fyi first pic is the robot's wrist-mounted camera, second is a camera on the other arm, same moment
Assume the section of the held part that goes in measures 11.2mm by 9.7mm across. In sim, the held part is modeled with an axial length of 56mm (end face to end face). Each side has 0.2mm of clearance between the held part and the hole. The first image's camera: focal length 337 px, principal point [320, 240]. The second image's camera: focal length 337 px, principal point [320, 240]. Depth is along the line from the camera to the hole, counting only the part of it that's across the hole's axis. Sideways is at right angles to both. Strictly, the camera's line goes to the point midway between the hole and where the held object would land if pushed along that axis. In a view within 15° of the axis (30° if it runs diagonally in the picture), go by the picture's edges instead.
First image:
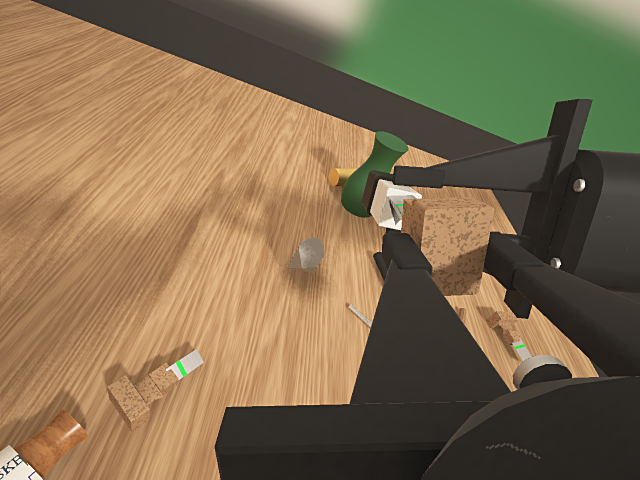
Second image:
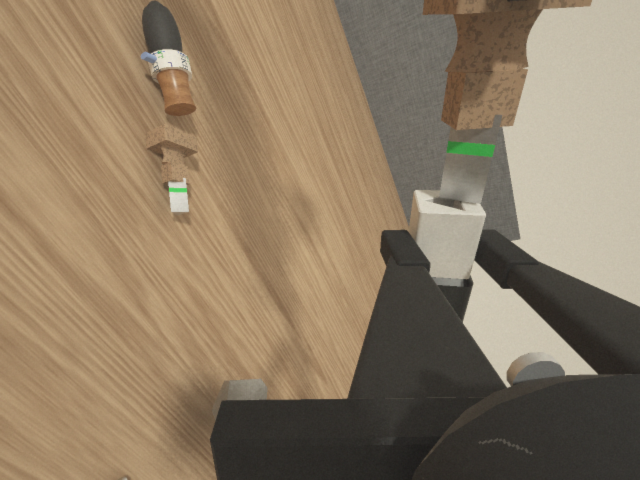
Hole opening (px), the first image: [399, 210]
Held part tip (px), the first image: [399, 202]
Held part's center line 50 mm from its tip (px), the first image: [445, 246]
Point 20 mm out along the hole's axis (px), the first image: [412, 224]
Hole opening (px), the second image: [447, 200]
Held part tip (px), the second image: [460, 196]
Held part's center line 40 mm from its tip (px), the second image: [493, 35]
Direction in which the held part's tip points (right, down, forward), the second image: [0.05, 0.83, 0.55]
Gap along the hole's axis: 0.9 mm
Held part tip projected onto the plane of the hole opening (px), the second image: [460, 199]
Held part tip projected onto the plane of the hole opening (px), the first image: [398, 201]

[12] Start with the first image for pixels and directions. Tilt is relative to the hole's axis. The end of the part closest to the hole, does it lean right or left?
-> It leans left.

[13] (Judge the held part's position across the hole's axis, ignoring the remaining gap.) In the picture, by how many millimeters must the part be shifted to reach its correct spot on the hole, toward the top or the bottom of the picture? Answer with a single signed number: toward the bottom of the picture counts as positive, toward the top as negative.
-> +4.0 mm

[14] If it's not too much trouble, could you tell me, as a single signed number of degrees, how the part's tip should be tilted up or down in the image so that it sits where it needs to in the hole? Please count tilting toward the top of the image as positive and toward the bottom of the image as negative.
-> -1.8°

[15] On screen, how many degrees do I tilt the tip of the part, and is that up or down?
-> 1.8°, down

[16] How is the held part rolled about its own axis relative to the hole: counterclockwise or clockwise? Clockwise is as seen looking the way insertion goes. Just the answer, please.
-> Counterclockwise

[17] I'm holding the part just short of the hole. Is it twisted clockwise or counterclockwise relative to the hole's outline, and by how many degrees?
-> Counterclockwise, 13.0 degrees.

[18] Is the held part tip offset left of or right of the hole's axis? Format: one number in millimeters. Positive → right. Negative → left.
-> -0.8

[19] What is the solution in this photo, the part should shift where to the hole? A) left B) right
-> B
